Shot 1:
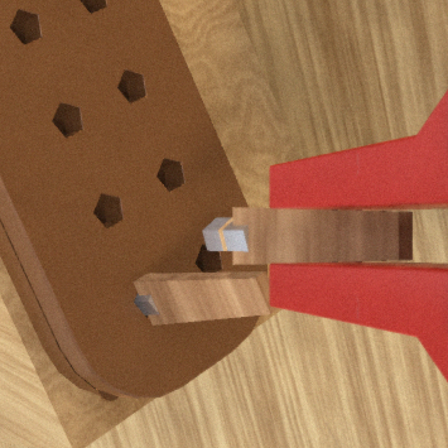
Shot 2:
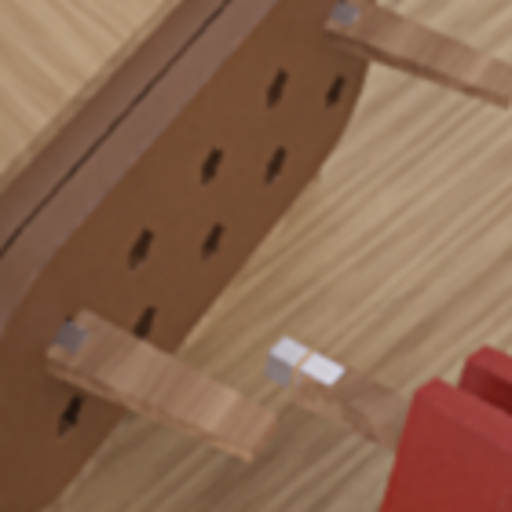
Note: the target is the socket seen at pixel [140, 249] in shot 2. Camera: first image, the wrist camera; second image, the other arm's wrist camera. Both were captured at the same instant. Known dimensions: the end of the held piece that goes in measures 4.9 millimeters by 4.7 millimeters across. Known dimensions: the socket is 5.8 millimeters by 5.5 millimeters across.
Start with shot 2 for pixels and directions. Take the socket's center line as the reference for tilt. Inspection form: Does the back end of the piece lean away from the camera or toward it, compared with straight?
The back end leans 4.1° toward the camera.
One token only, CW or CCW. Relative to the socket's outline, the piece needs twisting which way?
CCW
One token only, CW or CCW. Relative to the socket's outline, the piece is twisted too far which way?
CW
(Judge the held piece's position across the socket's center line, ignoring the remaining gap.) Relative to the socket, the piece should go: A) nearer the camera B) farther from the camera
B
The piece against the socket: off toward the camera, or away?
toward the camera
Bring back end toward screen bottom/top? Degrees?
Toward screen top, 2.9°
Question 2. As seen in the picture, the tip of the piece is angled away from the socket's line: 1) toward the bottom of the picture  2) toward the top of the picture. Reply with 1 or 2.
2
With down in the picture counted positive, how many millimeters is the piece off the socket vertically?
4.6 mm
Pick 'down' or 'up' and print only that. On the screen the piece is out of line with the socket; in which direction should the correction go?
up
